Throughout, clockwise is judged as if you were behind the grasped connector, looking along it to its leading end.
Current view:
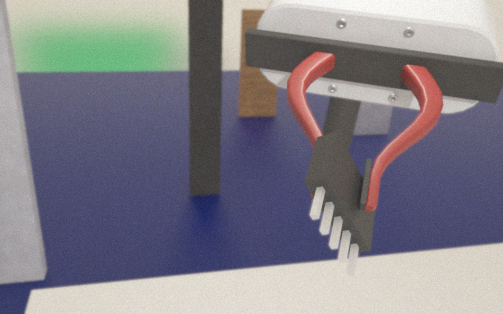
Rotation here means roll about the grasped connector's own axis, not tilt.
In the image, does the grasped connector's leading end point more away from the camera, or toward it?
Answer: Toward
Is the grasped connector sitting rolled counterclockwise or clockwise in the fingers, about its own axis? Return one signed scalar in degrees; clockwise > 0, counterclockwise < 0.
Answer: 30
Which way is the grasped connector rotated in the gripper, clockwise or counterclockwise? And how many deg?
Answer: Clockwise, 30°
